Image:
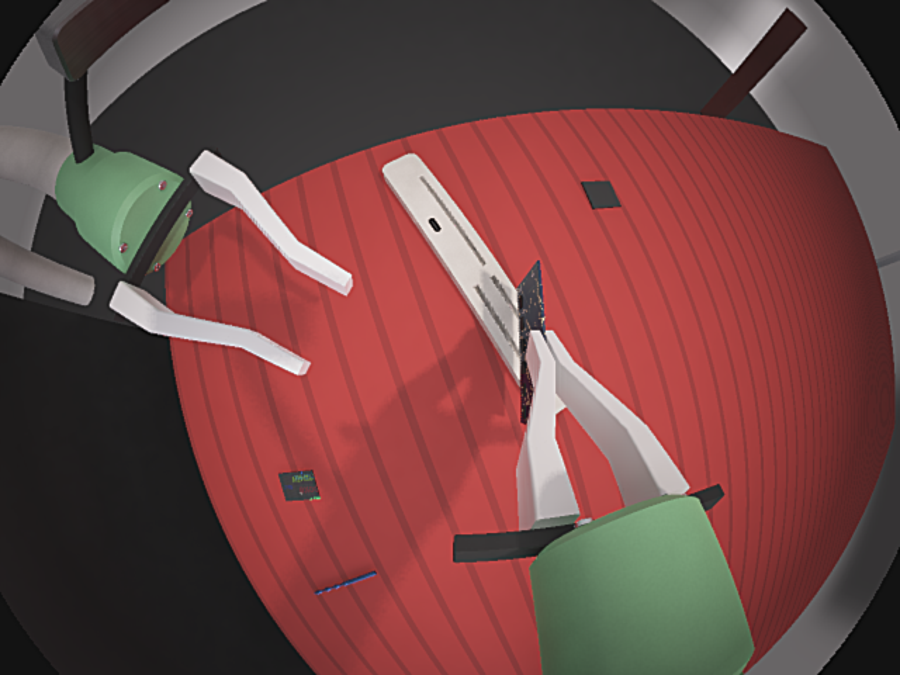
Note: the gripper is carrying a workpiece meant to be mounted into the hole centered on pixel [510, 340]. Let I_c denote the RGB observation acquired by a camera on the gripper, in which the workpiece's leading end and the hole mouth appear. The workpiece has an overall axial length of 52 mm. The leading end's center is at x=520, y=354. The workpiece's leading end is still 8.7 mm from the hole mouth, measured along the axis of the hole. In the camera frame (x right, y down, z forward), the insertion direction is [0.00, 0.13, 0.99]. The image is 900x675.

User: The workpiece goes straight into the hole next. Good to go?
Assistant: No. Twist the workpiece 31 degrees counterclockwise, as seen from its tail end. Move the workpiece 4 mm left and 10 mm up in the image. Then push it straight in.
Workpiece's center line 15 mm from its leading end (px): x=526, y=351
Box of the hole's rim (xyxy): [474, 284, 546, 397]
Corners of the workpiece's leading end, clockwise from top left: x=516, y=291, x=518, y=291, x=522, y=418, x=519, y=419
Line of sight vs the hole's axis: 15 degrees
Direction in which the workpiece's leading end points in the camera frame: [0.01, 0.14, 0.99]
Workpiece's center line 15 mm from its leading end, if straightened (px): x=526, y=352
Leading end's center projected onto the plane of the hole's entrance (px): x=517, y=355
